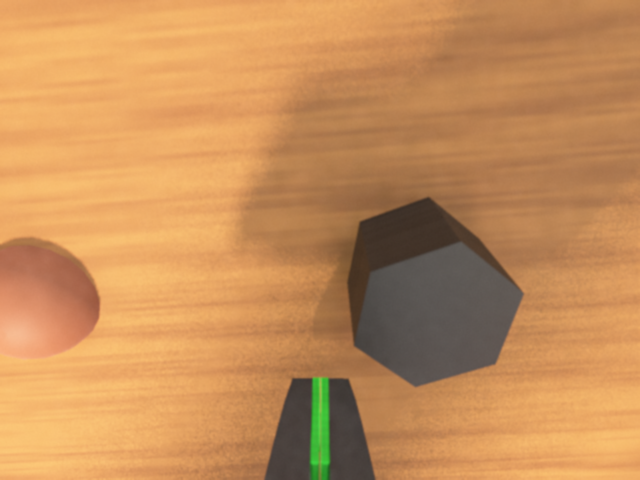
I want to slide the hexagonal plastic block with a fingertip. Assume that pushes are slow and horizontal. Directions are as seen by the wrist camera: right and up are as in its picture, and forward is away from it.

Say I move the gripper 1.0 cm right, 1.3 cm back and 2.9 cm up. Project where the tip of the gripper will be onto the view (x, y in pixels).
(357, 291)

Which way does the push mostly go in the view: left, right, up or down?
up

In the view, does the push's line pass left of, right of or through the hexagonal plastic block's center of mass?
Left of it

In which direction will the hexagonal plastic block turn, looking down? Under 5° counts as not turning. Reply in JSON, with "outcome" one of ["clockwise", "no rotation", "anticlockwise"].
{"outcome": "clockwise"}
